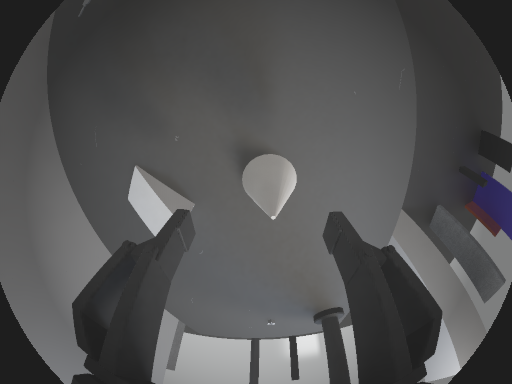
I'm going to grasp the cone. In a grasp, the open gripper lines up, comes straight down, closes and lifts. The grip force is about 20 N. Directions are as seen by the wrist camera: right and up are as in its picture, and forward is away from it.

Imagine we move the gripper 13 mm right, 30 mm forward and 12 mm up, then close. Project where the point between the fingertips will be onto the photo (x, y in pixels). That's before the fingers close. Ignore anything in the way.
[276, 202]

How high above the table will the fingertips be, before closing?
51 mm

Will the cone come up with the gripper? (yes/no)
yes

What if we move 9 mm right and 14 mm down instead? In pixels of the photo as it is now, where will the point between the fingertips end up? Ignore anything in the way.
[274, 246]

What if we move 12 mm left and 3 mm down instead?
[239, 230]
